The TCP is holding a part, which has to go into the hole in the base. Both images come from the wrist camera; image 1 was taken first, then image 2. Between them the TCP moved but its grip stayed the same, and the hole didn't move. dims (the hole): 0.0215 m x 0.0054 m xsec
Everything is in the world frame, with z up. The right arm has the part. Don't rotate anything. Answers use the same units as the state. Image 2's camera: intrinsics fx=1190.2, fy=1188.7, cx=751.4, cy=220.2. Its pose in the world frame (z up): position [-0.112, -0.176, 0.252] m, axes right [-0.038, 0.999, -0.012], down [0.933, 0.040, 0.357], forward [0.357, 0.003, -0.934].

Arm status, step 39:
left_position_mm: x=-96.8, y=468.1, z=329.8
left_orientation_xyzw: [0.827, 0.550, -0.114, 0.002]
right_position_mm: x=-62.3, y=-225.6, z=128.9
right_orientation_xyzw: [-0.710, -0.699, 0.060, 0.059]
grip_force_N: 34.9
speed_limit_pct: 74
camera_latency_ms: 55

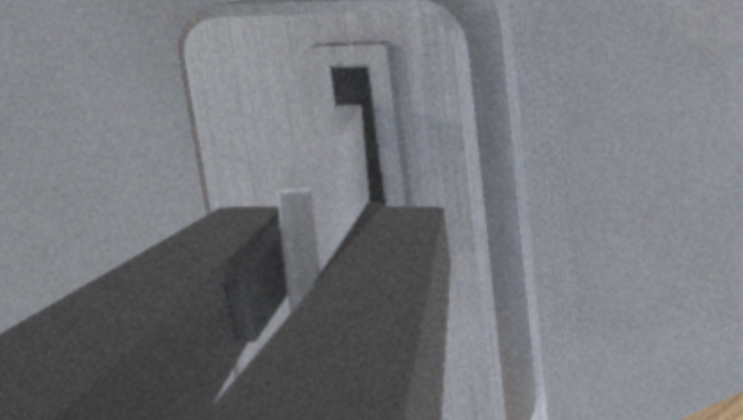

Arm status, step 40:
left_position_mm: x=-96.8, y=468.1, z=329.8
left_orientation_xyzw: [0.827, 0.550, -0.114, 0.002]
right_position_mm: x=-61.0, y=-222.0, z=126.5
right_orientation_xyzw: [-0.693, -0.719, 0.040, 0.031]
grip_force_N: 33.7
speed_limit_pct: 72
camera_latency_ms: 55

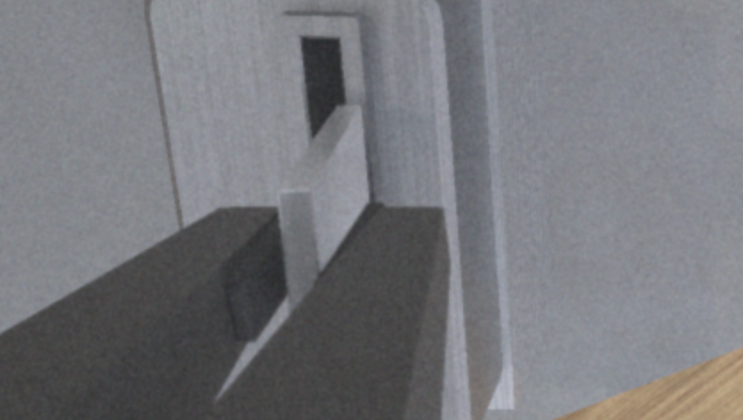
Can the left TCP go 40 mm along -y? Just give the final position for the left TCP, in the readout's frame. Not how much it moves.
x=-96.8, y=428.1, z=329.8
